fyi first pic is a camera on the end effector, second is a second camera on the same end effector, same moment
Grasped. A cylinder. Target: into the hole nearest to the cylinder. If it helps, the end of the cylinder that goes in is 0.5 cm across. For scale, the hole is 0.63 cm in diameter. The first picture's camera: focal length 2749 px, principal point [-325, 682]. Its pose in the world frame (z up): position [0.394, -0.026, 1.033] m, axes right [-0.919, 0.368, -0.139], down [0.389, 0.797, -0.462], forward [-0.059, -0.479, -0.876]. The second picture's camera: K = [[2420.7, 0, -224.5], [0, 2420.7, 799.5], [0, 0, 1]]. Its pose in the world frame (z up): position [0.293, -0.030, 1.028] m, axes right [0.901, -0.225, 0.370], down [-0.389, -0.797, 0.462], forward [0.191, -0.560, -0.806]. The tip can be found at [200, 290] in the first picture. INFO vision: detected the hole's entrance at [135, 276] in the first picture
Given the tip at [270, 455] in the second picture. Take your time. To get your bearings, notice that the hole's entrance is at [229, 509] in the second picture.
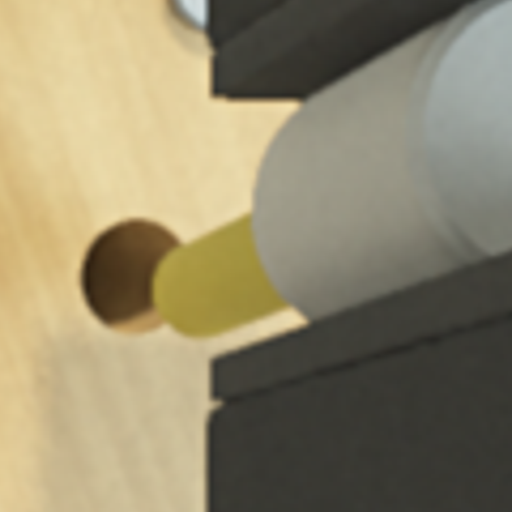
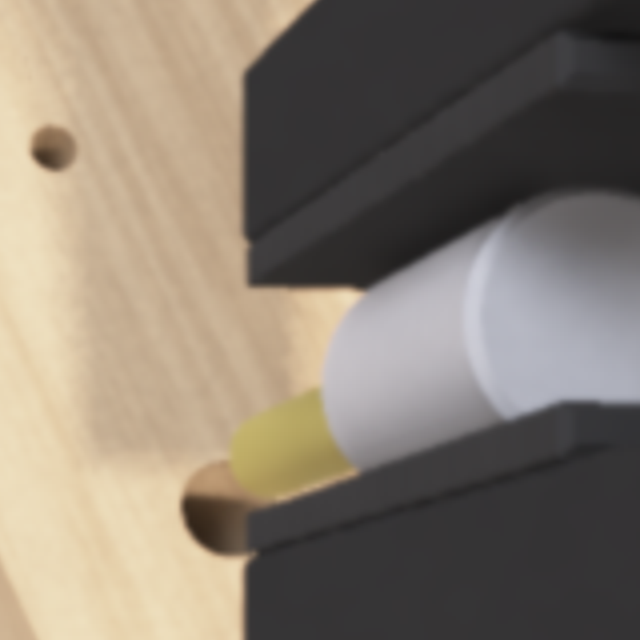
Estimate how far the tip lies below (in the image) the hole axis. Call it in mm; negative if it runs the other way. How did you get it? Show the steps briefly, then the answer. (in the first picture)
Tip at [200, 290], hole at [135, 276]
Gap along the axis ≈ 9.3 mm
Pushed straight in, it lands at [144, 283]
Its miss has a component of 5.8 px down in the image
Scale that way ≈ 18.62 px/mm
Offset = 5.8 / 18.62 = 0.3 mm
Answer: 0.3
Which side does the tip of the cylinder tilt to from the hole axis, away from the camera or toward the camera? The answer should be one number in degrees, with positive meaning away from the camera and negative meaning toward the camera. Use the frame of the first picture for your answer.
1
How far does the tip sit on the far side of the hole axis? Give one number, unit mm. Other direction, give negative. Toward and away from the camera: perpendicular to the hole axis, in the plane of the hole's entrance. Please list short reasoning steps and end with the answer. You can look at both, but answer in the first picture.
The first picture: tip at [200, 290], hole at [135, 276]
The second picture: tip at [270, 455], hole at [229, 509]
Let g be the gap along the axis, d the offset away from the first picture's camera, and s the offset downward in the first picture
s ≈ 0.3 mm
In the first picture it looks 3.3 mm out along the axis: 0.3 g + 0.95 d = 3.3
In the second picture it looks 3.8 mm out along the axis: 0.42 g - 0.6 d + 0.68 s = 3.8
Solving: g = 9.3 mm, d = 0.5 mm
Answer: 0.5
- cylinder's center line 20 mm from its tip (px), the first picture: [348, 226]
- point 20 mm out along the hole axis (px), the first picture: [262, 291]
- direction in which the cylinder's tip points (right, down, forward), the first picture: [-0.14, 0.00, 0.99]
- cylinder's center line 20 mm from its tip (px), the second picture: [405, 399]
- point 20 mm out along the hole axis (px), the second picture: [345, 399]
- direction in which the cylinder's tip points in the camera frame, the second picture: [-0.14, 0.00, 0.99]
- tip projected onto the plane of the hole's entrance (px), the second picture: [221, 503]
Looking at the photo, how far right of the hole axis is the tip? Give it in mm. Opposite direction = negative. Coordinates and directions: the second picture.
-0.5
